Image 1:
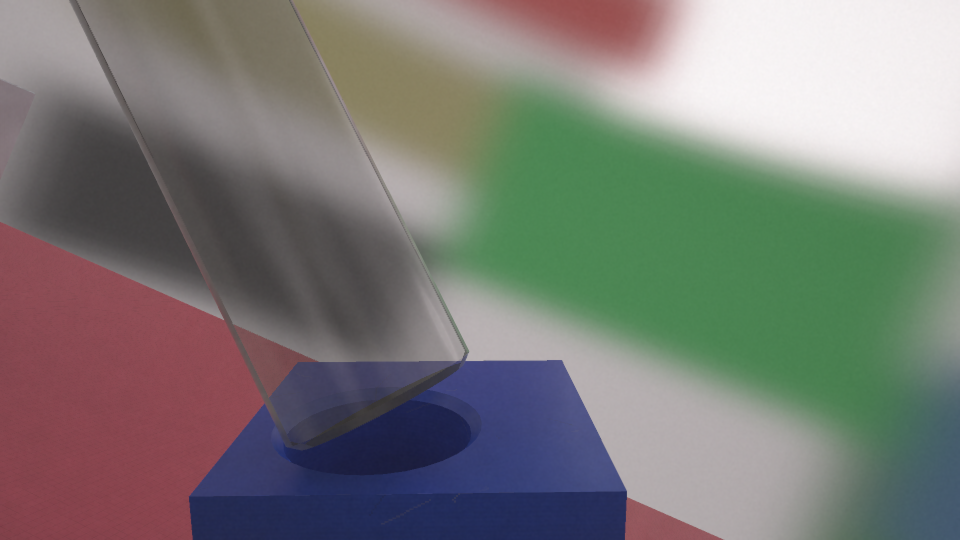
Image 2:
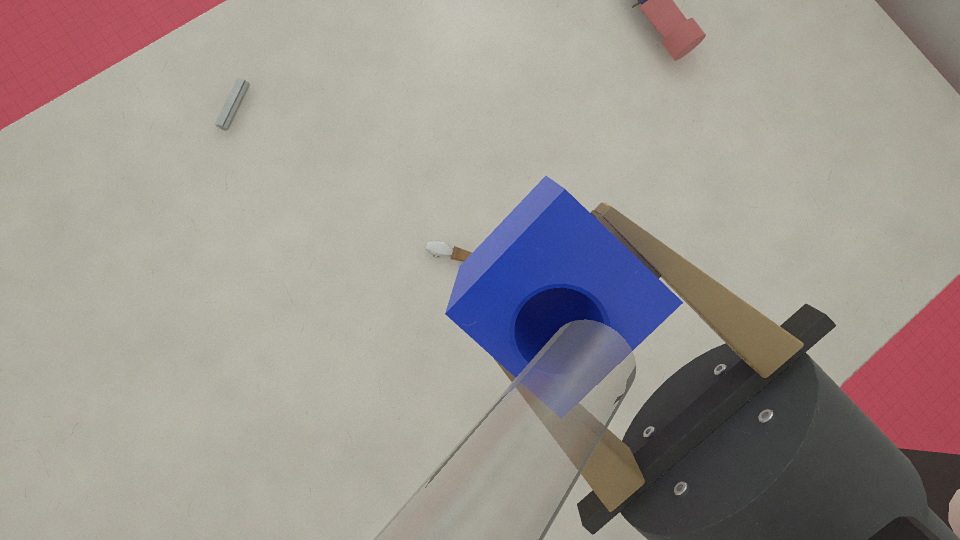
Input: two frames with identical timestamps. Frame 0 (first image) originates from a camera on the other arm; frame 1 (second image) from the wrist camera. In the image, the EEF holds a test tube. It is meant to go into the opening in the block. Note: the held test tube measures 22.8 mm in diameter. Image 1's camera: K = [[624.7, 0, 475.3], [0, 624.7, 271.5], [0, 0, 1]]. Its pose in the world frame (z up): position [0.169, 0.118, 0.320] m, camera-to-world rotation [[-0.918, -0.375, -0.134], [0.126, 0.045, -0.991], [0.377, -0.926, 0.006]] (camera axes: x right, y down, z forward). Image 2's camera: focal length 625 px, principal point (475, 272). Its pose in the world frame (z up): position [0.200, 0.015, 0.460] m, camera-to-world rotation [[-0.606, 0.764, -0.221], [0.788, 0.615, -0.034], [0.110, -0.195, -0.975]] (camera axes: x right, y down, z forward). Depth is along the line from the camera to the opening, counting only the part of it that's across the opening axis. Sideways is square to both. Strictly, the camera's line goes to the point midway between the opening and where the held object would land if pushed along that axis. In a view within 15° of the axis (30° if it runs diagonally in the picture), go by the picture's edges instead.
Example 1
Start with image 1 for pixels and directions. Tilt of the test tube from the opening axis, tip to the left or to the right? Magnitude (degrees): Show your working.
Tip at (384, 404)
30 mm back along its center line: (269, 171)
If it were straight, that would be at (376, 135)
The difference has a component of 114.5 px to the left
At about 9.24 px/mm, that's 114.5 / 9.24 = 12.4 mm
Its rear end leans asin(12.4 / 30) = 24° that way, so its tip points to the right
Answer: 24 deg right

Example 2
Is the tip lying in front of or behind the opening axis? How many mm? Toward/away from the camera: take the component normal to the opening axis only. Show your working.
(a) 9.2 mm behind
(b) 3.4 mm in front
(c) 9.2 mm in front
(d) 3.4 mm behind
Image 1: tip at (384, 404), opening at (378, 424)
Image 2: tip at (593, 358), opening at (559, 333)
Let g be the gap along the axis, d the offset away from image 1's camera, and s the offset to the right in image 1
s ≈ 0.7 mm
In image 1 it looks 2.2 mm out along the axis: 0.92 g + 0.4 d = 2.2
In image 2 it looks 8.7 mm out along the axis: 0.31 g - 0.77 d - 0.56 s = 8.7
Solving: g = 6.4 mm, d = -9.2 mm
Answer: c

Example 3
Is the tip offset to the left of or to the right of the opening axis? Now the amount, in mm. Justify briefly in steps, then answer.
Tip at (384, 404), opening at (378, 424)
Gap along the axis ≈ 6.4 mm
Pushed straight in, it lands at (385, 456)
Its miss has a component of 5.9 px to the right
Scale that way ≈ 8.22 px/mm
Offset = 5.9 / 8.22 = 0.7 mm
Answer: 0.7 mm right

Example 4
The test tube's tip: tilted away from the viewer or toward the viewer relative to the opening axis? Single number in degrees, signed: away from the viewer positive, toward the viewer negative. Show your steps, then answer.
If it were straight, the test tube would be seen about 68° from end-on
It's seen about 85° from end-on
Its rear end leans 85 - 68 = 17° away from the viewer, so its tip points toward the viewer
Answer: -17

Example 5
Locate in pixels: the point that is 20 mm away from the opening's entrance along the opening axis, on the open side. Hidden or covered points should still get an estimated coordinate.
(374, 273)

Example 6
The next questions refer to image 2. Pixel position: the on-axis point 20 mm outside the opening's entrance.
(568, 358)

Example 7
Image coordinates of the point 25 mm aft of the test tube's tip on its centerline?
(555, 410)

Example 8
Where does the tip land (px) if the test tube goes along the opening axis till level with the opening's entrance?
(589, 350)
